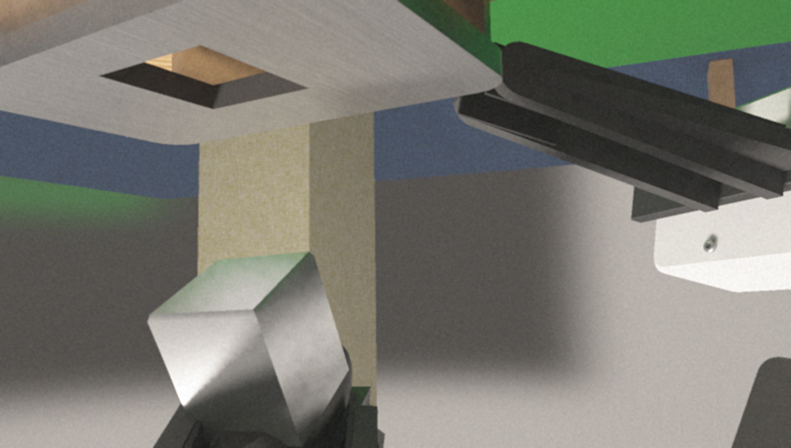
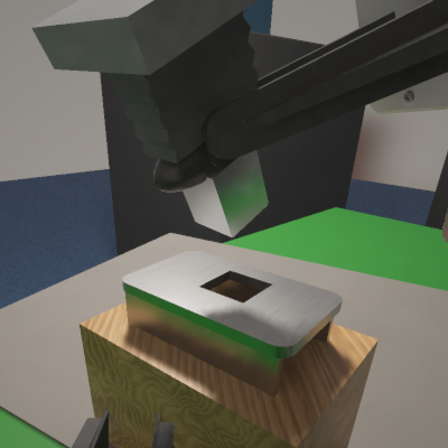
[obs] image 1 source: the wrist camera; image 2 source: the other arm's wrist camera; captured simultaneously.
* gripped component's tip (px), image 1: x=233, y=281
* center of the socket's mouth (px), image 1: x=207, y=82
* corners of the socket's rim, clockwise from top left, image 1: x=97, y=75, x=200, y=45, x=309, y=88, x=213, y=109
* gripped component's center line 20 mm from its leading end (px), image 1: x=265, y=372
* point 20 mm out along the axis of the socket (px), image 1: x=206, y=193
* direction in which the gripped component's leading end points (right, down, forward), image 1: [-0.23, -0.91, -0.34]
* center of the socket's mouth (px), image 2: x=236, y=285
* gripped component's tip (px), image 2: x=231, y=214
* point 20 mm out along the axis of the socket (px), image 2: x=238, y=245
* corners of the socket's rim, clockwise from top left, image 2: x=198, y=286, x=229, y=270, x=273, y=284, x=243, y=303
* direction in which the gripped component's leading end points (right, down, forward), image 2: [0.31, 0.61, 0.73]
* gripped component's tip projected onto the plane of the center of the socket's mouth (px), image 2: x=227, y=289
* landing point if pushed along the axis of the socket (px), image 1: x=234, y=91

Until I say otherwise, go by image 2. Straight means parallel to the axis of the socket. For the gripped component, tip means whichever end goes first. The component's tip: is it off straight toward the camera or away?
Away, by 23°.

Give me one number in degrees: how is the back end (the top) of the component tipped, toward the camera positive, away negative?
+23°

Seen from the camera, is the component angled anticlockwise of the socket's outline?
No

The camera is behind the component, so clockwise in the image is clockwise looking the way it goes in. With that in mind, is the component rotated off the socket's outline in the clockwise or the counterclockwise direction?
It's rotated off in the clockwise direction.

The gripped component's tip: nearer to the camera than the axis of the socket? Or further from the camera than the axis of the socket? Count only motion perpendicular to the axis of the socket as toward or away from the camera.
nearer

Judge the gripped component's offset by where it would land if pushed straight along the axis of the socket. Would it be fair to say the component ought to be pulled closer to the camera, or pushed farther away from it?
pushed

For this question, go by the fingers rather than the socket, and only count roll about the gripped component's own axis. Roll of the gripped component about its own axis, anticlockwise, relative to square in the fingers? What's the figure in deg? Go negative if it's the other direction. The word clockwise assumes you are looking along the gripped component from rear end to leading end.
19

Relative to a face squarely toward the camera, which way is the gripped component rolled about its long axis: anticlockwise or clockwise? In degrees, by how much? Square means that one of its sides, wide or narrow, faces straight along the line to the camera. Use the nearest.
anticlockwise, 36 degrees

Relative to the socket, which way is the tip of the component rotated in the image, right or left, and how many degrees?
Right, 17 degrees

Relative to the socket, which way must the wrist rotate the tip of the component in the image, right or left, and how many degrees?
Left, 17 degrees

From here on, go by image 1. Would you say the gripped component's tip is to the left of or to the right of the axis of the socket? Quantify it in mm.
right, 4.8 mm

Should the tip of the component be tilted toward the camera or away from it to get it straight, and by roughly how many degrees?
Away from the camera, 21°

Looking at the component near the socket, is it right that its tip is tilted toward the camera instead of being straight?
Yes
